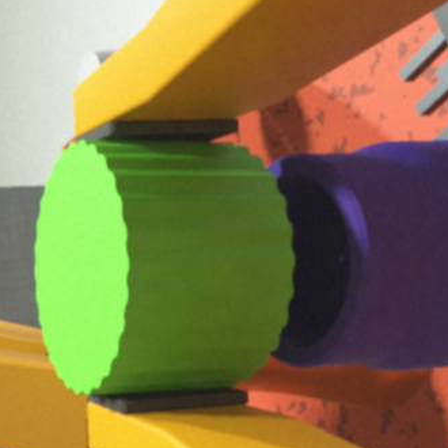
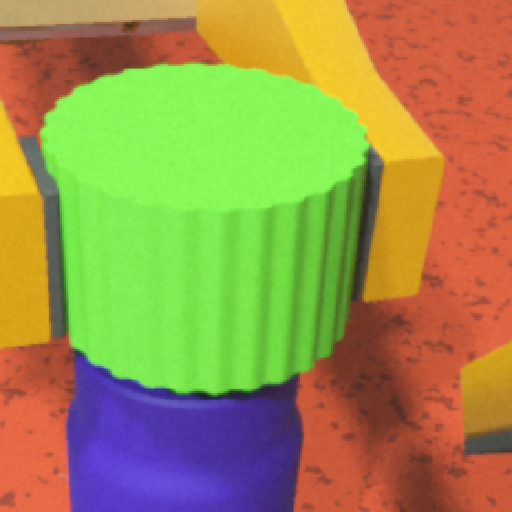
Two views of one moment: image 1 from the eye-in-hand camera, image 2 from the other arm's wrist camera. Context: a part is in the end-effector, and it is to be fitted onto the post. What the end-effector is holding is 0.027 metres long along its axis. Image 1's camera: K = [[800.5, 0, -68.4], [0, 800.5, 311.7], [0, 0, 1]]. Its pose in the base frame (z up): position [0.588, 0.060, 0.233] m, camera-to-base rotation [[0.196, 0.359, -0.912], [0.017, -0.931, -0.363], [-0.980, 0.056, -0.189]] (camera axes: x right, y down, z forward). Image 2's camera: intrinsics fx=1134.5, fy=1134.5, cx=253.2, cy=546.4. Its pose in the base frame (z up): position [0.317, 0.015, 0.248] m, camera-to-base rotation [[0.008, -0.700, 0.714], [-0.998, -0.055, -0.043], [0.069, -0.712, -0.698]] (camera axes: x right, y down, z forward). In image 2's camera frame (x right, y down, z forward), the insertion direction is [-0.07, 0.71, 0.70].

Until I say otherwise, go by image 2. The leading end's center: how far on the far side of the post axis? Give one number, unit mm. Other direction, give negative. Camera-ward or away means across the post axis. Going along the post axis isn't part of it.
-6.3

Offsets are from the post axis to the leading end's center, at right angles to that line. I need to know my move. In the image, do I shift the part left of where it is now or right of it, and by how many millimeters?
Left of it, 2.1 mm

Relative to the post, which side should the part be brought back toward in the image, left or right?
Left

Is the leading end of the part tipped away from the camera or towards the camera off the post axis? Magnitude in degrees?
1° away

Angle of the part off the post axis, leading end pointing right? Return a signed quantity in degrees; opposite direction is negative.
1
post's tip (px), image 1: (288, 261)
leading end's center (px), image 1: (218, 265)
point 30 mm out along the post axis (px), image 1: (127, 269)
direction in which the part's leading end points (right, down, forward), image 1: [0.98, -0.03, 0.19]
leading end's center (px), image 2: (203, 305)
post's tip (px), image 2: (188, 333)
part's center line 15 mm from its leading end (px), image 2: (205, 213)
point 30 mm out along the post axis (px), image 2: (194, 155)
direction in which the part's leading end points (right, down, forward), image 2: [-0.05, 0.71, 0.71]
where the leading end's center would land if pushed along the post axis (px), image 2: (201, 357)
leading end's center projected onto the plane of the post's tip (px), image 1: (265, 263)

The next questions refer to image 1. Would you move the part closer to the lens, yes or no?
Yes

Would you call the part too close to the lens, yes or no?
No
